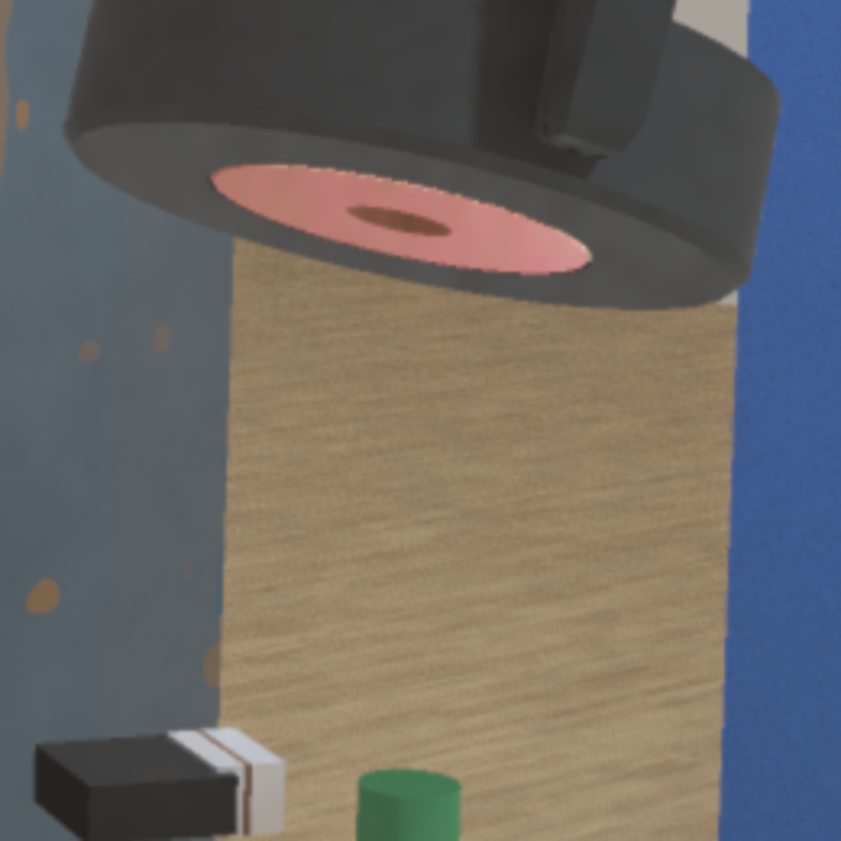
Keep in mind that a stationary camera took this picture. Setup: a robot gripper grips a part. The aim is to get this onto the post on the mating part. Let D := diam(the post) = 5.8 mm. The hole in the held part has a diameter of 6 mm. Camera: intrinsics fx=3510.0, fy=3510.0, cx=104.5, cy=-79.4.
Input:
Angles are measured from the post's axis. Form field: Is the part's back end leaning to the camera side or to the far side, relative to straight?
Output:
The back end leans 18° to the far side.
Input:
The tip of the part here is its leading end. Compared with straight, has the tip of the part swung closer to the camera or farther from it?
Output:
closer
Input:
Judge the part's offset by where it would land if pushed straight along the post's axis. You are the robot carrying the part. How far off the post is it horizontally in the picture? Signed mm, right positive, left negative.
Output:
-1.6 mm
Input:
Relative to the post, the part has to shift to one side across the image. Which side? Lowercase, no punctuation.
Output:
right
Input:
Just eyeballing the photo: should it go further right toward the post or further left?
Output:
It should go further right.
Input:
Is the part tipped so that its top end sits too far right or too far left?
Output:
right
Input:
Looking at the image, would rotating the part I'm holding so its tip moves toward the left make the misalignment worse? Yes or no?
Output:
Yes
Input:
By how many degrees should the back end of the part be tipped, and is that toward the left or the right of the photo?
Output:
10°, toward the left.
